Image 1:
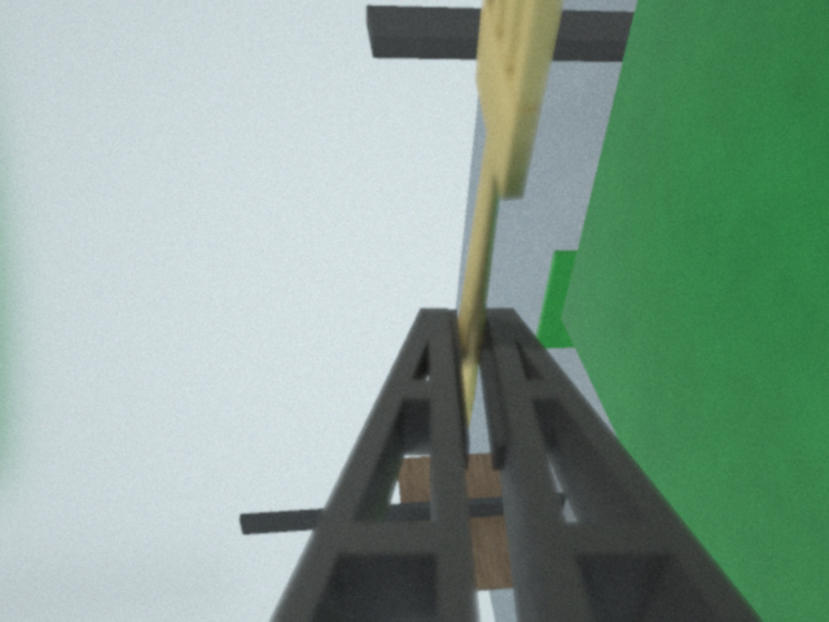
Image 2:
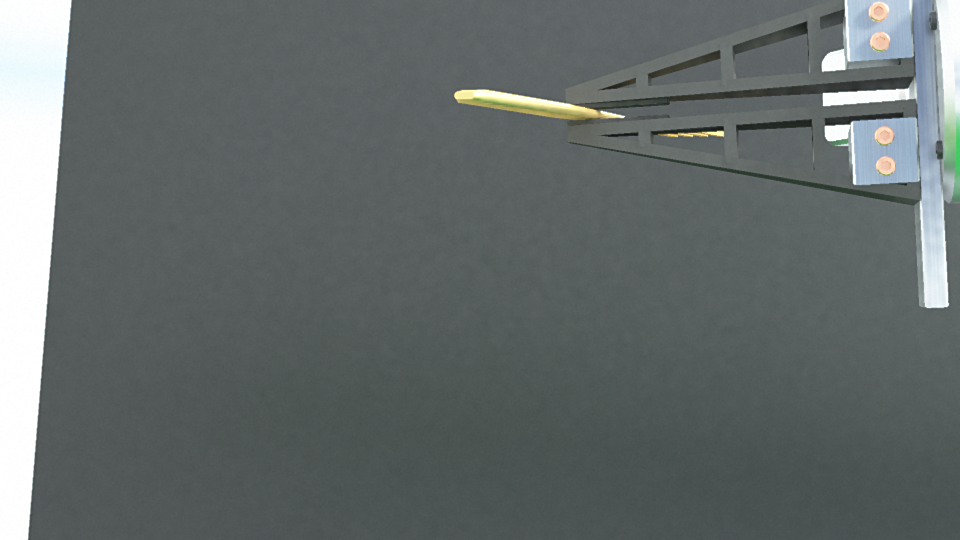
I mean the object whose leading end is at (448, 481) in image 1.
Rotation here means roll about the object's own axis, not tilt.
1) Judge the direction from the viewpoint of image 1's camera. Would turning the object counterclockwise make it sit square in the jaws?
No

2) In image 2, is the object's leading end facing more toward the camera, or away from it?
Toward

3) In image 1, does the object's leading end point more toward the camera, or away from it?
Away

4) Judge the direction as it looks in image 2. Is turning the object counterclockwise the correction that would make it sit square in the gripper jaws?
Yes
